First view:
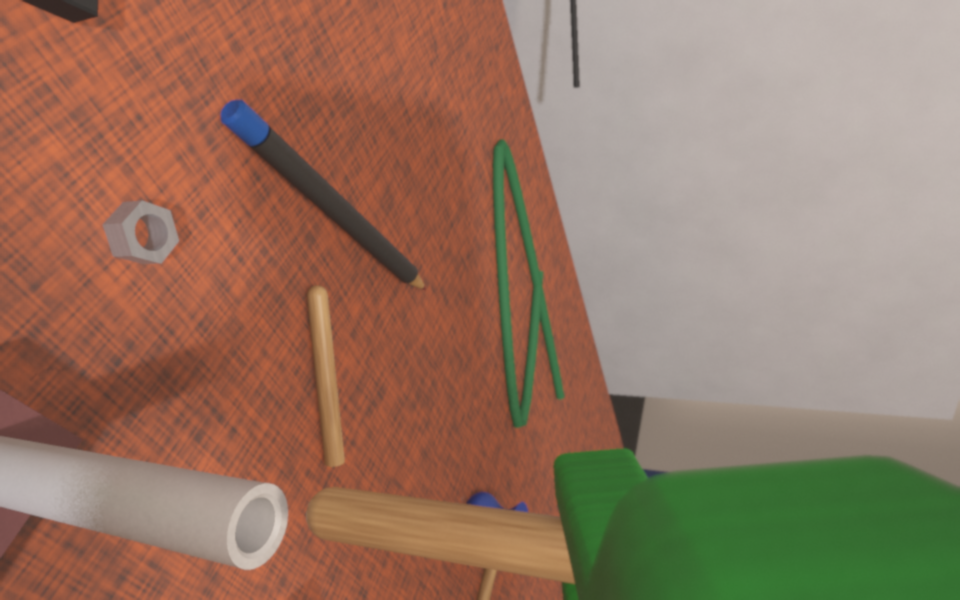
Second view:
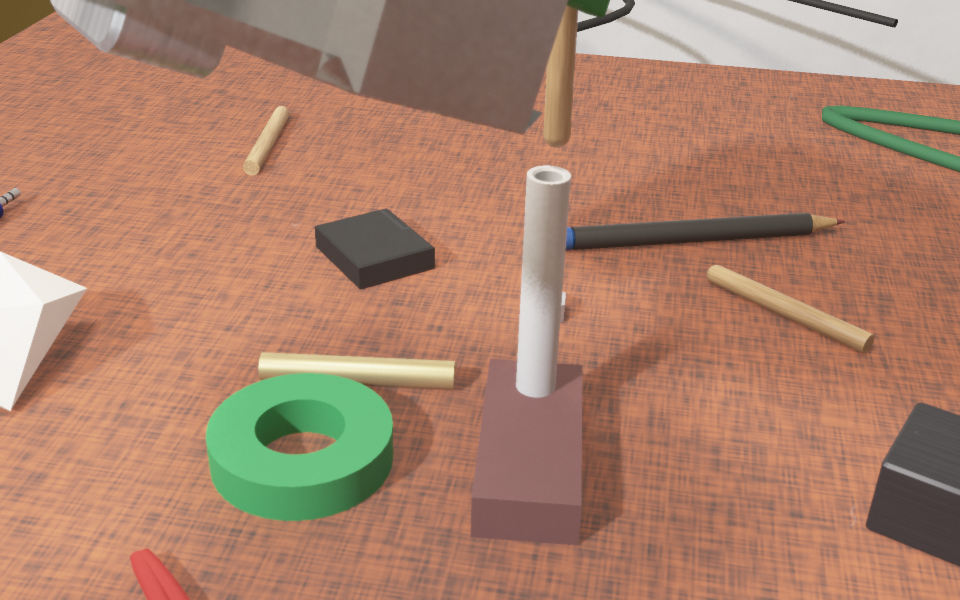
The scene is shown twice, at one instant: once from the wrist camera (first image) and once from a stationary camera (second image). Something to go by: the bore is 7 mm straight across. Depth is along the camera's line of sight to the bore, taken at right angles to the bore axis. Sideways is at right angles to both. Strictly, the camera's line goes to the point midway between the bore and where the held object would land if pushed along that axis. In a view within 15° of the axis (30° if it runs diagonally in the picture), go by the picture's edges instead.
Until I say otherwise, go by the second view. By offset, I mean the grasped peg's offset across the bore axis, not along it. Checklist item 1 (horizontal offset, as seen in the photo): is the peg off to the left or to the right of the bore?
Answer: Right
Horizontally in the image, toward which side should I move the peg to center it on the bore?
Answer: The left.
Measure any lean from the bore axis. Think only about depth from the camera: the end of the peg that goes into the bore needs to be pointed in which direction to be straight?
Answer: Away from the camera
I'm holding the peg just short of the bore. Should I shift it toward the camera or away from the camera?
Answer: I should shift it toward the camera.
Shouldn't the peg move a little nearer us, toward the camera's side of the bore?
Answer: Yes
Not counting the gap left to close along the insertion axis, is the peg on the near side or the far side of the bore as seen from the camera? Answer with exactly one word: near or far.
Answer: far
